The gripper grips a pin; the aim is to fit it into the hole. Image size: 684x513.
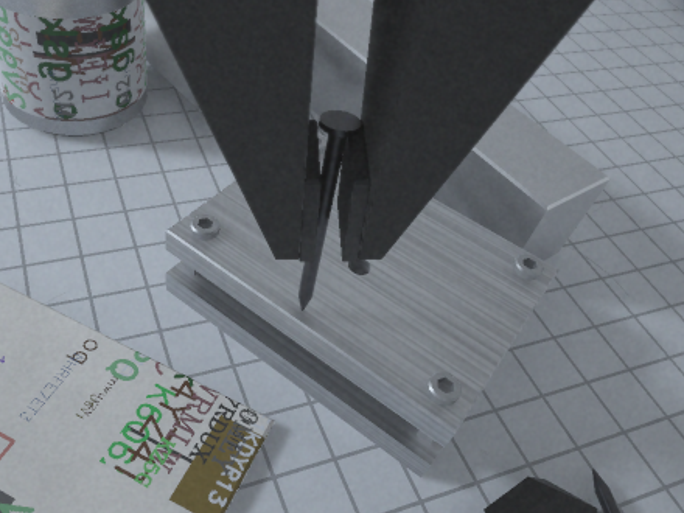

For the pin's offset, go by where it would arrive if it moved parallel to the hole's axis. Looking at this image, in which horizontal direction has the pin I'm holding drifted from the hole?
To the left.
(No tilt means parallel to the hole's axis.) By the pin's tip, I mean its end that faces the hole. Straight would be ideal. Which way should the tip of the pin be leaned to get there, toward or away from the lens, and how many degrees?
Away from the lens, 7°
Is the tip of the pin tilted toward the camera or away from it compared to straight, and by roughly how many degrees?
Toward the camera, 7°
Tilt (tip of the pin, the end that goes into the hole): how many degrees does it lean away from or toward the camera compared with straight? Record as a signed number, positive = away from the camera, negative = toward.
-7°
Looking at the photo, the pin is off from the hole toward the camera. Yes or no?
Yes
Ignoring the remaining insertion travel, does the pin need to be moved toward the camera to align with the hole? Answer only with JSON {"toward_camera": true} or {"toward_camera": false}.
{"toward_camera": false}
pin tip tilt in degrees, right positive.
3
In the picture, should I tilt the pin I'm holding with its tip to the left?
Yes
